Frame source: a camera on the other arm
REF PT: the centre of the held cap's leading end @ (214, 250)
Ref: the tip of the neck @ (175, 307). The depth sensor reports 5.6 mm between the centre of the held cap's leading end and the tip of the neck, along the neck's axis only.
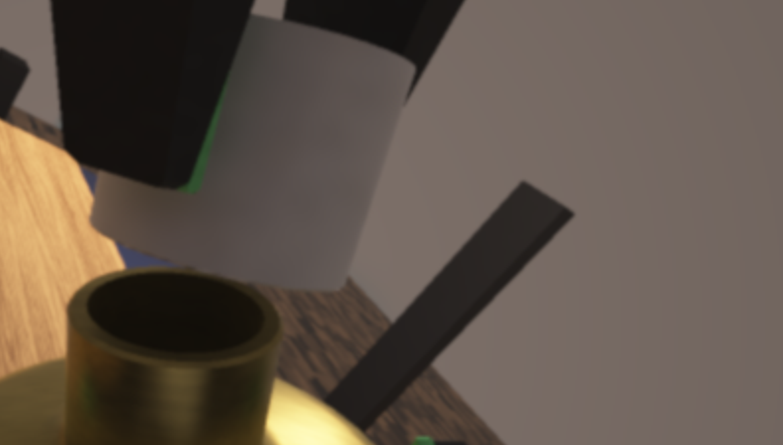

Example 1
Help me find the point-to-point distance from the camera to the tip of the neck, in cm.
7.6 cm

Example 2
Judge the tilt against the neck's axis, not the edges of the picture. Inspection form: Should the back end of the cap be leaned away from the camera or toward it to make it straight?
The back end should be leaned 12.2° toward the camera.

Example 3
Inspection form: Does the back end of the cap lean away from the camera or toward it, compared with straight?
The back end leans 12.2° away from the camera.

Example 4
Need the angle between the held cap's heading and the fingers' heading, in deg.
0.0°

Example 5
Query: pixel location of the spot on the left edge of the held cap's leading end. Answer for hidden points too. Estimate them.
(90, 220)

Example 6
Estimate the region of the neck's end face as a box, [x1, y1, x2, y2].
[71, 266, 279, 361]

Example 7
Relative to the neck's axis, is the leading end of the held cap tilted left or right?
Left

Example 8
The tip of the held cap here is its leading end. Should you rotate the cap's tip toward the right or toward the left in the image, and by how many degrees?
Toward the right, 8.1°

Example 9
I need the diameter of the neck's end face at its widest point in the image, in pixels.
210 px

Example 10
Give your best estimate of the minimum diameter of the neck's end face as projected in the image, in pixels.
94 px

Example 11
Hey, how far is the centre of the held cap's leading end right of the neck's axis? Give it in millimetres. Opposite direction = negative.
+3.6

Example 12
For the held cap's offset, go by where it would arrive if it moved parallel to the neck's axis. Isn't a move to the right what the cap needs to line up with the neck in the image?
No

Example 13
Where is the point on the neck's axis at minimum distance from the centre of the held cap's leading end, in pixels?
(179, 260)

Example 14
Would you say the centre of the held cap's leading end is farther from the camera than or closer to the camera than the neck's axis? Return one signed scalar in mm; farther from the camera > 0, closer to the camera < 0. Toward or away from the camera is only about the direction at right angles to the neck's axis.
+3.9

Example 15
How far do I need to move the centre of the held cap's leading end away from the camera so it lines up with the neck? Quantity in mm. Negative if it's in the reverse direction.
-3.9

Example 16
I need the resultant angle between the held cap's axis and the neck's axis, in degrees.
14.7°

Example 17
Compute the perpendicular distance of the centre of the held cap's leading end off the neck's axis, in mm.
5.3 mm
